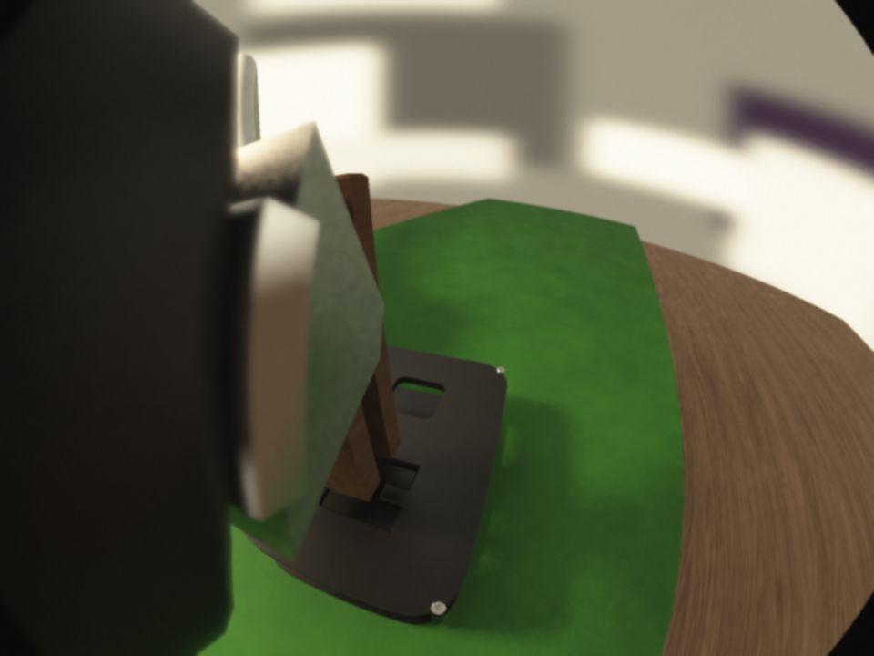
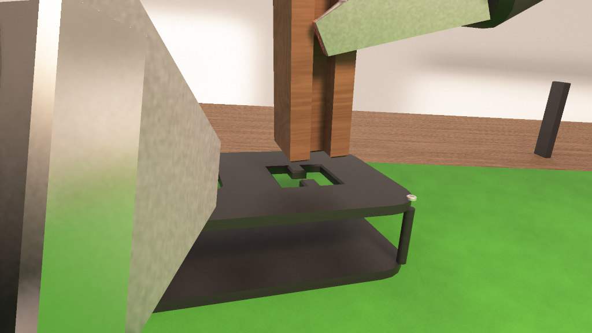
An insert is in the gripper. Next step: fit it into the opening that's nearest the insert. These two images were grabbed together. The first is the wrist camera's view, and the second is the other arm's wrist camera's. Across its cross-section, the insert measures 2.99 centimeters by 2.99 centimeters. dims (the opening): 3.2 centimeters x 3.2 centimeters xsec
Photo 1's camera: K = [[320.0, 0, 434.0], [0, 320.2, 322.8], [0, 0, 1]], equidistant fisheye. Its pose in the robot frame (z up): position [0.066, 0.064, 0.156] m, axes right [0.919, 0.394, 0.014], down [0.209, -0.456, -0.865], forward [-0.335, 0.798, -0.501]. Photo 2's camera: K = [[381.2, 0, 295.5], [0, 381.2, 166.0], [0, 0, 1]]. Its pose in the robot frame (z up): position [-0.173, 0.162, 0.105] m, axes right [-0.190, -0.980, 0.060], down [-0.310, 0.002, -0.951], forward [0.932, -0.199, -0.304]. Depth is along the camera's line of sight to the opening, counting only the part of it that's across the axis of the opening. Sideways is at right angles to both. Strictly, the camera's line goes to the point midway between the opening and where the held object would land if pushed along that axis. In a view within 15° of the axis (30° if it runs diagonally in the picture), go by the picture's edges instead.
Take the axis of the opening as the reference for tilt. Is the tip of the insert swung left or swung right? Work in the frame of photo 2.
It's swung right.
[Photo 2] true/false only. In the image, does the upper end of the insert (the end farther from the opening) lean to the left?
true
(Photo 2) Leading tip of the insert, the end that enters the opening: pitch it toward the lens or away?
Toward the lens
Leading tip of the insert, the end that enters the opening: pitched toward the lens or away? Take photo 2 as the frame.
Away
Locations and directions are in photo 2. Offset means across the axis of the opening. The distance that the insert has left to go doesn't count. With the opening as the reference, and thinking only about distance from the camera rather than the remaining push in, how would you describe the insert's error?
Closer to the camera than the target
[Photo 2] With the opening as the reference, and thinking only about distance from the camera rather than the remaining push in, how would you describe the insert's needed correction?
Further from the camera
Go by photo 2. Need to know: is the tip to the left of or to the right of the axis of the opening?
Right
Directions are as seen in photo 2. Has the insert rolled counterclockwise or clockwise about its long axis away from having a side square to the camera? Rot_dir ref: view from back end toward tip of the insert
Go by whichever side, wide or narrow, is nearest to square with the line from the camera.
Counterclockwise
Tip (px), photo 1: (350, 462)
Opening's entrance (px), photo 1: (368, 485)
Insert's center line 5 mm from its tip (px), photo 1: (348, 453)
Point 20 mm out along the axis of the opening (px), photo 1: (361, 457)
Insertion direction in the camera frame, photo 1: [-0.01, 0.87, 0.50]
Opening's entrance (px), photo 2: (303, 174)
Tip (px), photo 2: (309, 149)
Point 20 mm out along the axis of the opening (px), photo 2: (305, 138)
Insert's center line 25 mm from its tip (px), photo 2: (311, 101)
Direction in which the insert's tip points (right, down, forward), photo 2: [-0.01, 0.91, 0.41]
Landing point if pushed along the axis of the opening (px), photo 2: (307, 177)
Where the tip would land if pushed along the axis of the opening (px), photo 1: (357, 483)
